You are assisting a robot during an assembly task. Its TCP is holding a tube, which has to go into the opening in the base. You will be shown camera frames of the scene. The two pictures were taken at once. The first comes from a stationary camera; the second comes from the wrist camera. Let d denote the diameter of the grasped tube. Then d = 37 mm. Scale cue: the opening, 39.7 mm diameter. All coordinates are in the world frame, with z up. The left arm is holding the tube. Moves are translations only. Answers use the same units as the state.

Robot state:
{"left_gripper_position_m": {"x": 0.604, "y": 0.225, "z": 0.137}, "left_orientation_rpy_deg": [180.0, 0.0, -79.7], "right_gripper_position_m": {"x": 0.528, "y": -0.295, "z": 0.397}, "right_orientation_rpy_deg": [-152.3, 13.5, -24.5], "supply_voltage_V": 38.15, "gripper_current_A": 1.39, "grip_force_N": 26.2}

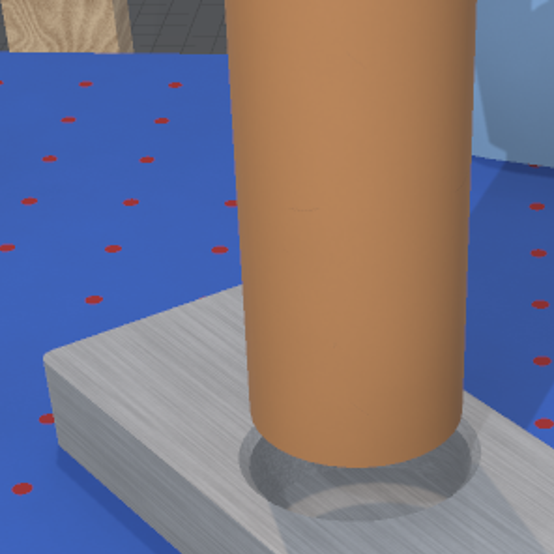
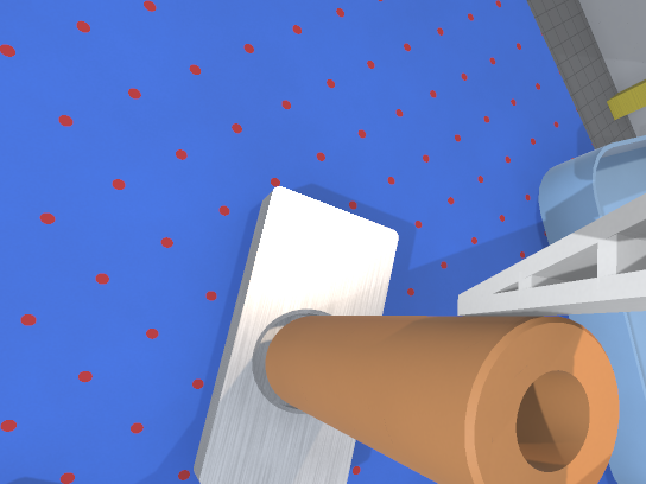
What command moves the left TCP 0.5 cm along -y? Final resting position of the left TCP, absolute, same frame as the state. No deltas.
{"x": 0.604, "y": 0.220, "z": 0.137}
